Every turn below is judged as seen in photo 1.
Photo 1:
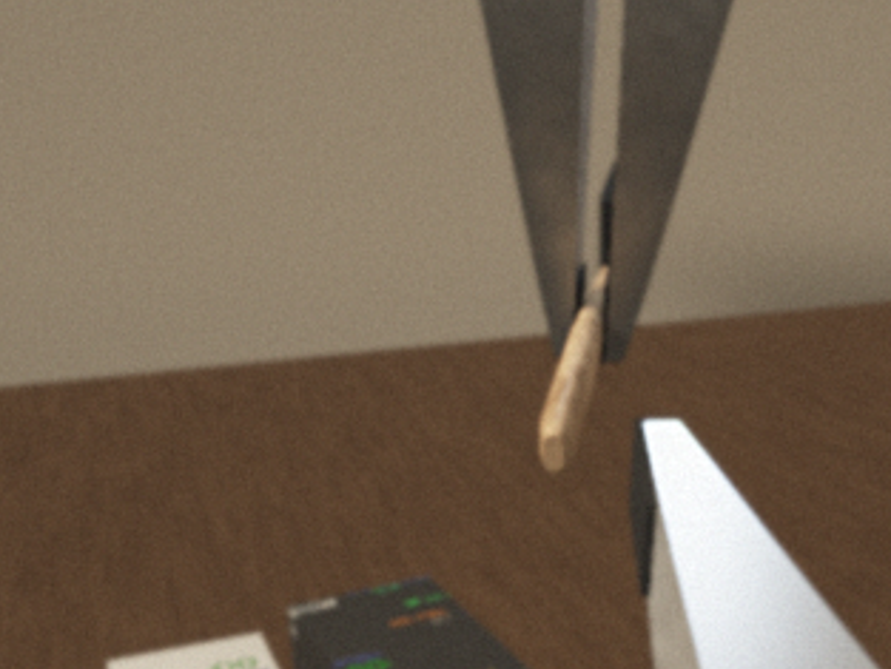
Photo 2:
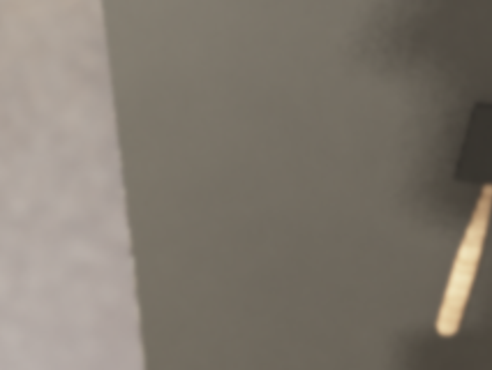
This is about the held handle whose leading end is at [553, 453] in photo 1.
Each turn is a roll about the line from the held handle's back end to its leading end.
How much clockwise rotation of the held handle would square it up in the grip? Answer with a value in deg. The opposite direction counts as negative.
4
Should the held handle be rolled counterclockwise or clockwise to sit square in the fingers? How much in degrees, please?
Clockwise, 4°
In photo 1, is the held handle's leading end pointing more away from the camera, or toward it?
Toward
